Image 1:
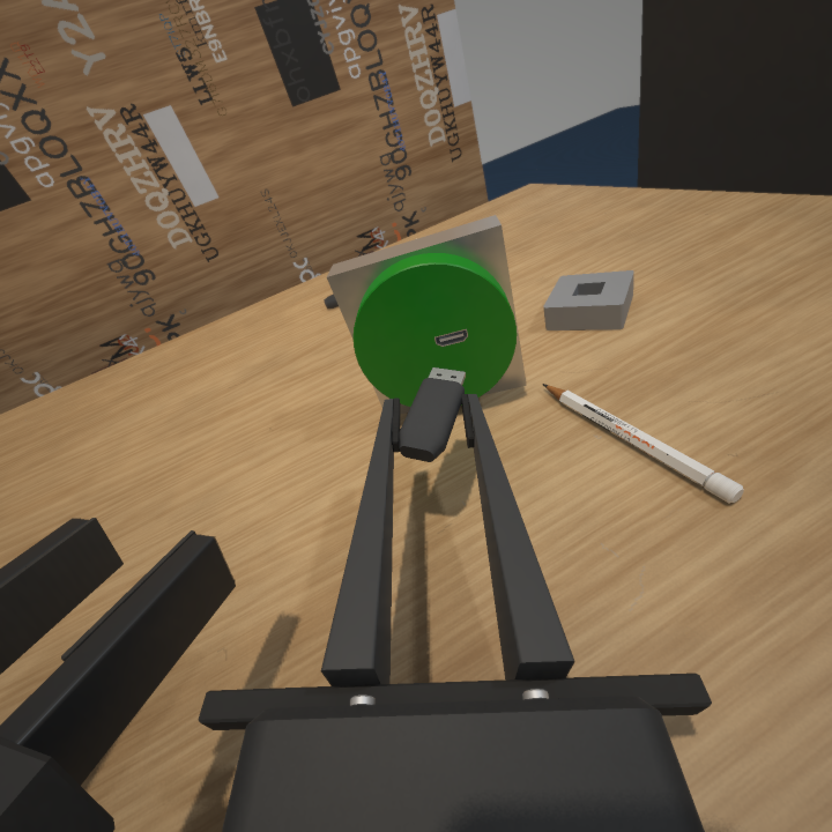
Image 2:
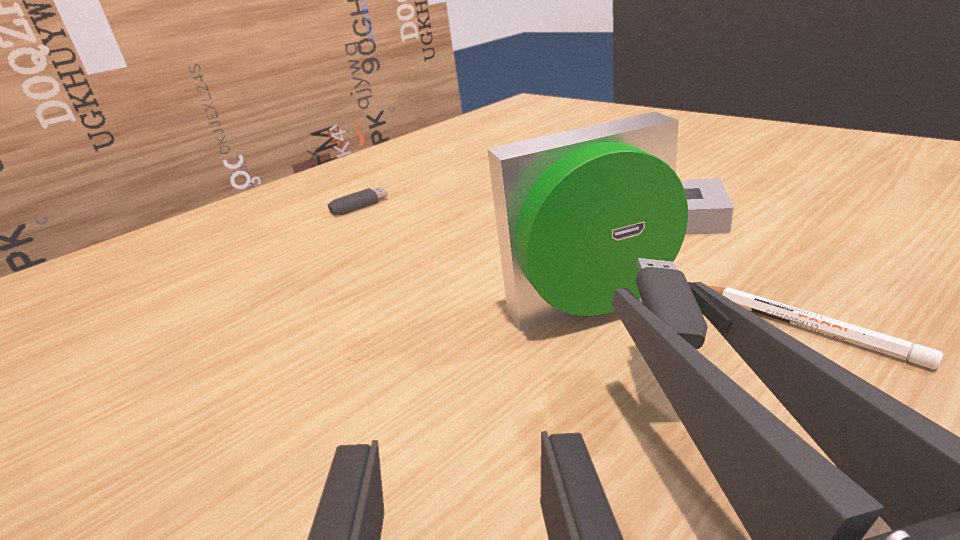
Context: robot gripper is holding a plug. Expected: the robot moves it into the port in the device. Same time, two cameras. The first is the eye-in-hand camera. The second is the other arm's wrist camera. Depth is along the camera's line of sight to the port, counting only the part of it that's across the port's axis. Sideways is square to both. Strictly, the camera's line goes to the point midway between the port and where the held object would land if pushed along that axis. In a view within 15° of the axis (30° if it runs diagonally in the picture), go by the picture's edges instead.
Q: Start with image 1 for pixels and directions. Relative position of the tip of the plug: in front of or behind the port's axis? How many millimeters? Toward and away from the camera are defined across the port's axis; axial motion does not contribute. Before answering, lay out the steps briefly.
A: Image 1: tip at (449, 373), port at (451, 338)
Image 2: tip at (654, 264), port at (628, 231)
Let g be the gap along the axis, d the offset away from image 1's camera, and s the offset to the right in image 1
s ≈ -2.7 mm
In image 1 it looks 14.2 mm out along the axis: 0.46 g + 0.89 d + 0.01 s = 14.2
In image 2 it looks 4.0 mm across the axis (down is positive): 0.8 d - 0.6 s = 4.0
Solving: g = 25.2 mm, d = 3.0 mm
So: 3.0 mm behind

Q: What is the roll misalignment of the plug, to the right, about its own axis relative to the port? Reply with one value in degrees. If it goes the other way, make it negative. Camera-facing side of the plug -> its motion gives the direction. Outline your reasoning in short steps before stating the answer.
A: Across its tip, its midline runs from (433, 371) to (465, 375)
Matched to the port, that would run from (434, 373) to (465, 372)
So it's rolled about 12° to the right
So: 12

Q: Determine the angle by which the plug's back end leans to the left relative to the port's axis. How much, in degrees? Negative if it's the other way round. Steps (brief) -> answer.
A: Tip at (449, 373)
30 mm back along its center line: (428, 424)
If it were straight, that would be at (453, 417)
The difference has a component of 26.2 px to the left
At about 2.7 px/mm, that's 26.2 / 2.7 = 9.7 mm
Its back end leans asin(9.7 / 30) = 19° that way, so its tip points to the right
So: 19

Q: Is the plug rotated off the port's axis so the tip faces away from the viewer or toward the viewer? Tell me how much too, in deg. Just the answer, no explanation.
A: 8 deg toward
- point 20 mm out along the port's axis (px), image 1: (454, 360)
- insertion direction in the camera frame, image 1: [0.01, -0.61, 0.79]
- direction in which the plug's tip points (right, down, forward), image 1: [0.31, -0.71, 0.63]
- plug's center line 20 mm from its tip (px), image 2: (666, 295)
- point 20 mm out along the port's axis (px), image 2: (654, 251)
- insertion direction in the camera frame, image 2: [-0.29, -0.45, 0.85]
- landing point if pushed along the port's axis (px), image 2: (621, 238)
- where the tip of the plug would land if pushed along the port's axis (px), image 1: (446, 345)

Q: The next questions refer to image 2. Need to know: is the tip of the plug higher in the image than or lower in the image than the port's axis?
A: lower

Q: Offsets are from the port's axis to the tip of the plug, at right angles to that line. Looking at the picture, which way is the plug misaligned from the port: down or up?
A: Down
